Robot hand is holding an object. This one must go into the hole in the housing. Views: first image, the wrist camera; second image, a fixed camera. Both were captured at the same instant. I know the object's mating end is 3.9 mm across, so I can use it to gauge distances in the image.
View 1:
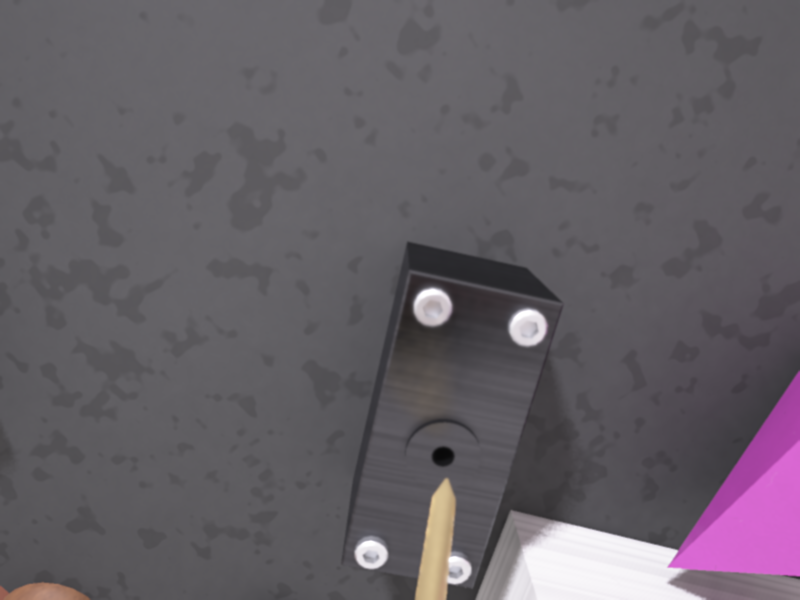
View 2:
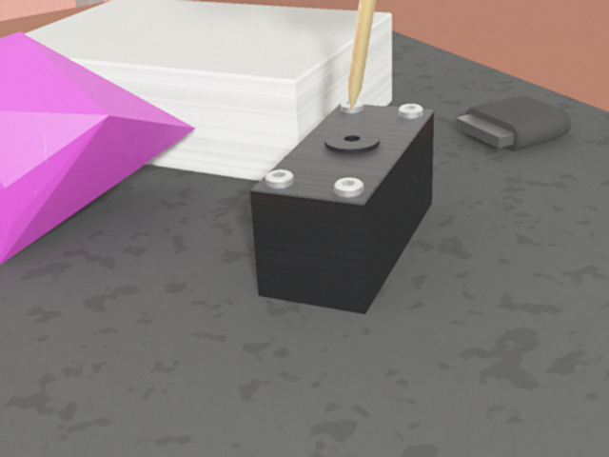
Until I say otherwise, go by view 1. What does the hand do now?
Swing the object's tail end 9.4 degrees to the right, pivoting on its tip. Move the object 1 mm further from the camera. Then guide it straight in.
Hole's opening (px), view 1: [443, 456]
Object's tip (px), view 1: [446, 479]
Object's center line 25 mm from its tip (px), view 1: [431, 591]
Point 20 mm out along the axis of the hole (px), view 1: [452, 527]
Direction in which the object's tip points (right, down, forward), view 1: [0.16, -0.28, 0.95]
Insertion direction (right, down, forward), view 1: [0.00, -0.28, 0.96]
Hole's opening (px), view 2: [352, 138]
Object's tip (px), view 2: [351, 109]
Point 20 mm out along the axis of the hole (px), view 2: [350, 64]
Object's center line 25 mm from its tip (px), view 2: [365, 14]
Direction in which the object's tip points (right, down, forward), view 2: [-0.12, 0.87, 0.47]
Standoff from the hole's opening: 8 mm
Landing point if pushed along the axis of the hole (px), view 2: [351, 139]
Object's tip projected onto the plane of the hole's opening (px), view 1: [443, 453]
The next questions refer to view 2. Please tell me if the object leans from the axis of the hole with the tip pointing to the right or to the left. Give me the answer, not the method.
Left
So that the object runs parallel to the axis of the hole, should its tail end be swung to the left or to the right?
Left
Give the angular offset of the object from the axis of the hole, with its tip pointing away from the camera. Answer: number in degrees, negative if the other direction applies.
0.7
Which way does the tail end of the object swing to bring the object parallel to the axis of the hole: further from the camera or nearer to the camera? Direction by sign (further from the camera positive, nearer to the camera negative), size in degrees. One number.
0.7
